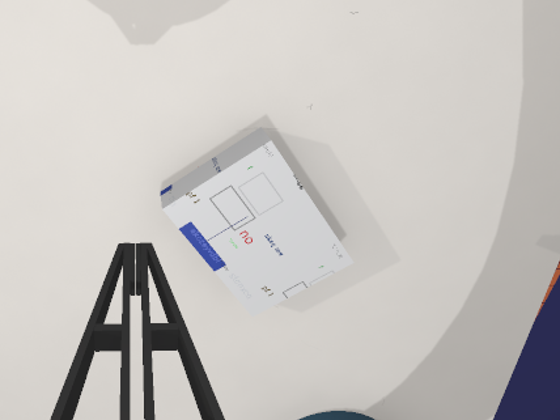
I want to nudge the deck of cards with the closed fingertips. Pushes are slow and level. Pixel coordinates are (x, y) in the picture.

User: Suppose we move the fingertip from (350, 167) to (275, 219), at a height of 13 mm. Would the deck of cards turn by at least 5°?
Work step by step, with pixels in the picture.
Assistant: In the picture, it goes mostly left.
The center of mass is at (256, 227). Projected to the push's height, it's at (258, 231).
The push's line passes through the center of mass.
Pushing left, through the center of mass, slides it with almost no turn.
Answer: No
